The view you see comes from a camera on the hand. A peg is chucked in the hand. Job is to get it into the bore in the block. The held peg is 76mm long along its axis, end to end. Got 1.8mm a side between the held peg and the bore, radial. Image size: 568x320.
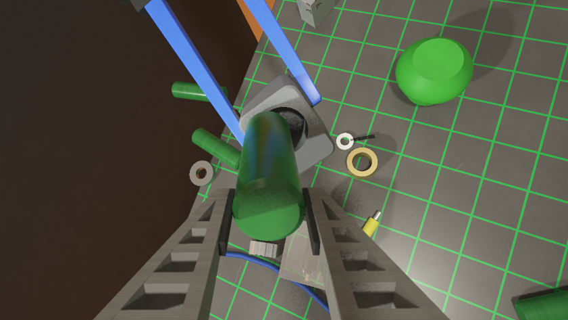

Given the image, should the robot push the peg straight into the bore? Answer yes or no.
No. Move the peg 7.7 mm right. Then guide it straight in.
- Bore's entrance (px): [282, 131]
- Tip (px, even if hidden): [267, 131]
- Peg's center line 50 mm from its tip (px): [268, 175]
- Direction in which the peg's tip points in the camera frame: [0.00, -0.40, 0.92]
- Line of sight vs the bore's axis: 18 deg
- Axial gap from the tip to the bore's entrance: 1.7 mm
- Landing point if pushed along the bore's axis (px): [267, 130]
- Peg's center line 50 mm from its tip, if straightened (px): [267, 173]
